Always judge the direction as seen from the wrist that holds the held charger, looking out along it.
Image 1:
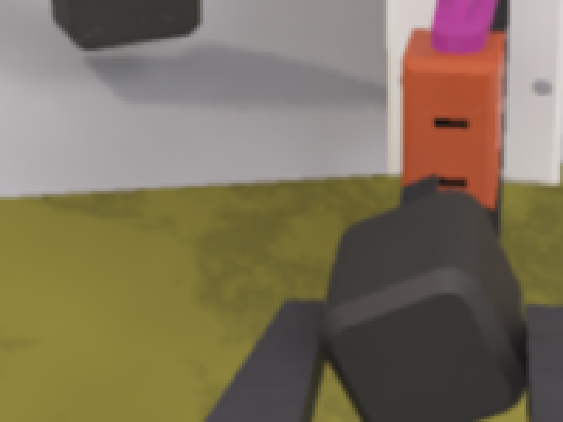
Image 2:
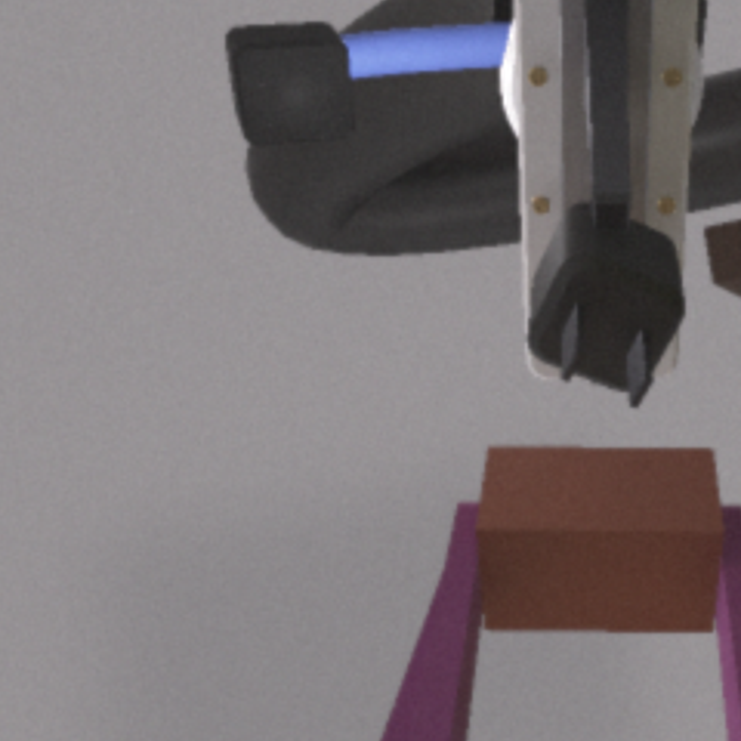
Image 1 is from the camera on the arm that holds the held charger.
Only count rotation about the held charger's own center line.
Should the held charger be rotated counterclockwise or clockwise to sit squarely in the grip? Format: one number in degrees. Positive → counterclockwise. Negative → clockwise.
-24
